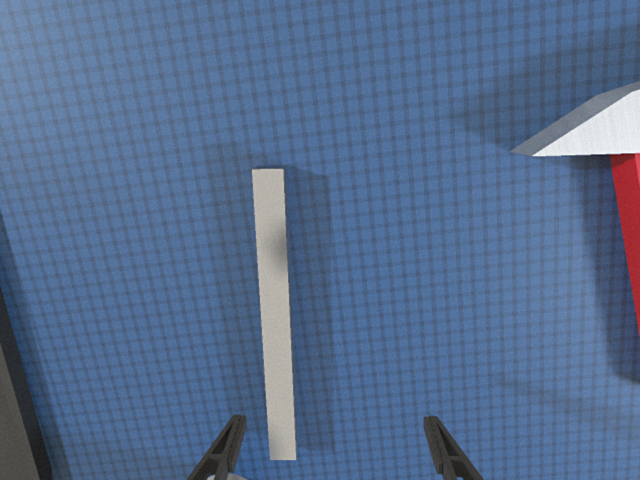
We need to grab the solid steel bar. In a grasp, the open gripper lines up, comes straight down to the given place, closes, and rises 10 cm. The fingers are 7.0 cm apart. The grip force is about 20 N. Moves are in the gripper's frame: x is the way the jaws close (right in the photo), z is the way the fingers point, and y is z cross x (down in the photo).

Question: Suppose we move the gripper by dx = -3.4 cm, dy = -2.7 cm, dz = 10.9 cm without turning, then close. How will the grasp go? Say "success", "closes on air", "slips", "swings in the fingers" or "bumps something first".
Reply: success

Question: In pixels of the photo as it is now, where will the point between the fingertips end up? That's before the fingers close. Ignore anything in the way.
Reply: (278, 268)

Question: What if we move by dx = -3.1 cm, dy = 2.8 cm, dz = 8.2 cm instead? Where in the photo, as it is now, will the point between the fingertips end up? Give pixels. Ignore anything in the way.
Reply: (281, 370)
